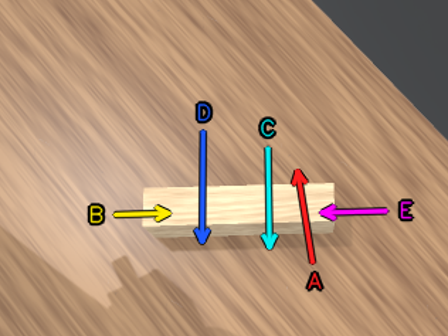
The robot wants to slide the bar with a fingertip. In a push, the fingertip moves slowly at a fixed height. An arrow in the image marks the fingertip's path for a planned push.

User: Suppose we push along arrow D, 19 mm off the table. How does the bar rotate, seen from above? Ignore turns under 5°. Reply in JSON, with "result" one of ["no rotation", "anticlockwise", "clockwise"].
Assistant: {"result": "anticlockwise"}

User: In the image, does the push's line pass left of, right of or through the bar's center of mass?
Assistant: Left of it

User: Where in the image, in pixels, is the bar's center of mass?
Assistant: (241, 211)

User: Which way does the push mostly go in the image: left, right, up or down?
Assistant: down

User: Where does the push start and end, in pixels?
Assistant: From (203, 131) to (202, 241)
